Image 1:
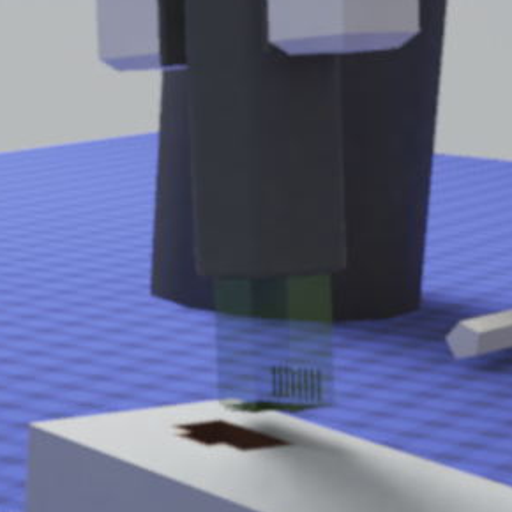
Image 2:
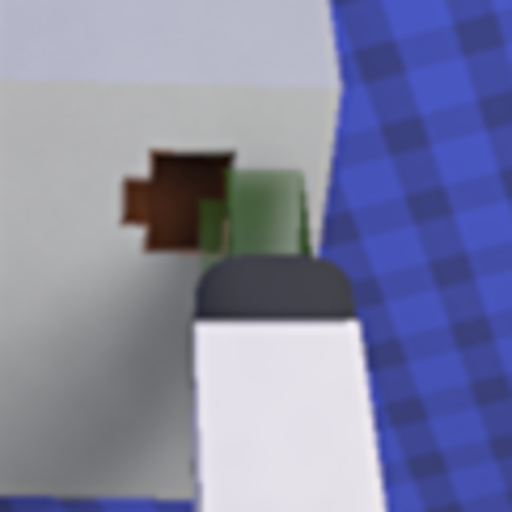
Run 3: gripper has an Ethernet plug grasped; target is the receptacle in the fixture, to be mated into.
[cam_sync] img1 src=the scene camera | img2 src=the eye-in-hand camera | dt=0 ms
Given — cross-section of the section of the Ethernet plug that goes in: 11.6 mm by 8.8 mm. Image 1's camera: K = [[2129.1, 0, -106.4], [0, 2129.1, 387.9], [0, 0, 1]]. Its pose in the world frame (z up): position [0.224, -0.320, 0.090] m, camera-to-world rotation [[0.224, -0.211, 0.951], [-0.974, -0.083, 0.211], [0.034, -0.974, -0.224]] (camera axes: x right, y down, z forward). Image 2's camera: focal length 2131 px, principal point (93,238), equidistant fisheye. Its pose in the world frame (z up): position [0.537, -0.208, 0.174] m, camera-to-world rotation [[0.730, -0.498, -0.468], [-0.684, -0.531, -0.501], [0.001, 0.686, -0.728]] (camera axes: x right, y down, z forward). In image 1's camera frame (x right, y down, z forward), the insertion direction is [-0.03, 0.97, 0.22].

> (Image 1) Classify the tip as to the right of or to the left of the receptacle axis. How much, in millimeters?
right, 4.6 mm
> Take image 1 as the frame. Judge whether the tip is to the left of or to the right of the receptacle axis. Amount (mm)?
right, 4.6 mm
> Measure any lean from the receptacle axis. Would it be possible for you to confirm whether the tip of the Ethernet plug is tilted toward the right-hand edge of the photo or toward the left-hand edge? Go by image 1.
It is tilted toward the right-hand edge.
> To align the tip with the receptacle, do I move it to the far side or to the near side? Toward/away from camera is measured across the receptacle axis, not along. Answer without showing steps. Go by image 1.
near side
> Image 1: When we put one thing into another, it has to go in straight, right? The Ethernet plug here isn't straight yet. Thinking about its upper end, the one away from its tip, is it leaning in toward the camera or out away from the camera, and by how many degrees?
Out away from the camera, 6 degrees.
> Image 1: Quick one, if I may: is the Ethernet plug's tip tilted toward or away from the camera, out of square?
Toward
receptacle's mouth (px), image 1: (231,435)
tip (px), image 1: (276,406)
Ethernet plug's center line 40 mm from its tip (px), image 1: (261,45)
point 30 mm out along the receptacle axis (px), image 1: (251,164)
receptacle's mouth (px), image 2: (188,203)
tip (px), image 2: (262,222)
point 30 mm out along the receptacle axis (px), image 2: (200,457)
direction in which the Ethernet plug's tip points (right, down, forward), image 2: [0.01, -0.57, 0.82]
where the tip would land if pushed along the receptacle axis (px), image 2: (260,202)
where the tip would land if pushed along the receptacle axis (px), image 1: (274,428)
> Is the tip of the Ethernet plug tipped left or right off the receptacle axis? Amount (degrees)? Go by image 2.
0°
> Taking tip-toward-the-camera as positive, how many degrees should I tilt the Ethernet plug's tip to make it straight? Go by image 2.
8 degrees
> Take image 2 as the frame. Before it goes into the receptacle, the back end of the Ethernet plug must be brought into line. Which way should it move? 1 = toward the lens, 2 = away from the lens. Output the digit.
2
